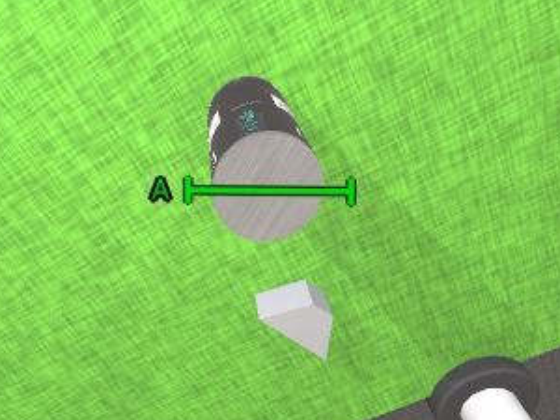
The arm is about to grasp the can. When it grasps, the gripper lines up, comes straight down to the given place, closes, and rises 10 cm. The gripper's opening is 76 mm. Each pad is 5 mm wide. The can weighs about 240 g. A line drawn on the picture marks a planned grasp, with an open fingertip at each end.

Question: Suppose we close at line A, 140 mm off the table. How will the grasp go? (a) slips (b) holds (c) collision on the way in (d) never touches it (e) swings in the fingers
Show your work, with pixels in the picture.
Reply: Open fingertips: [187, 190] and [351, 191]
Way in: clear.
Between the pads: nothing. They close 6 mm short of it.
Answer: d
